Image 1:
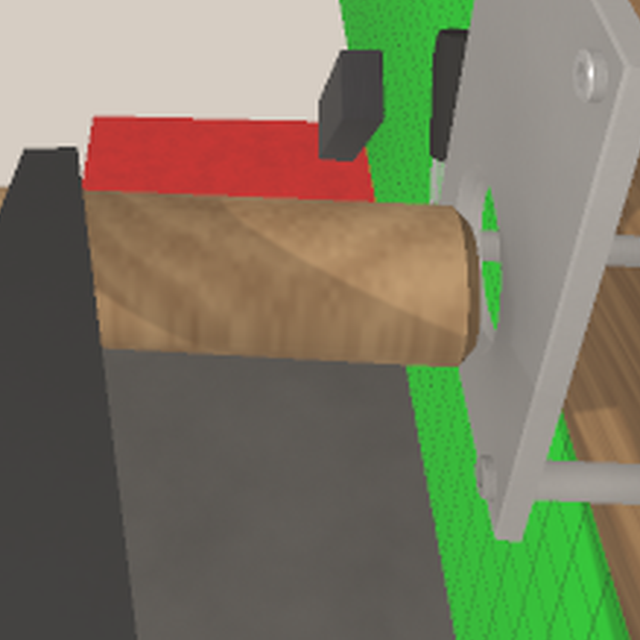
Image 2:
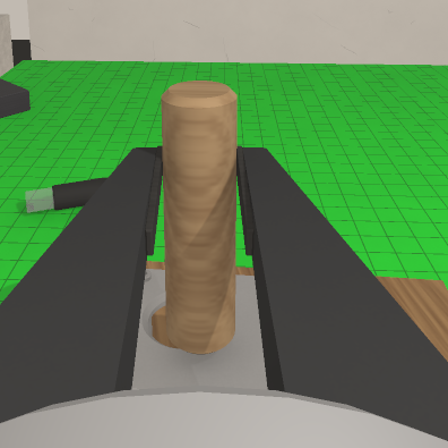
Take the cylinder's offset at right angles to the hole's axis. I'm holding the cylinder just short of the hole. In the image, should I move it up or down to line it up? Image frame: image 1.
up
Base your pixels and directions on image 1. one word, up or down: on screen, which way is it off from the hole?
down
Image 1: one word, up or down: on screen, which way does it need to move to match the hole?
up
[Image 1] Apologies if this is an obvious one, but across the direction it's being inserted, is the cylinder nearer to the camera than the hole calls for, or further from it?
nearer
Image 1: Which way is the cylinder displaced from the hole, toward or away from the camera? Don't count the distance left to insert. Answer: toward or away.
toward
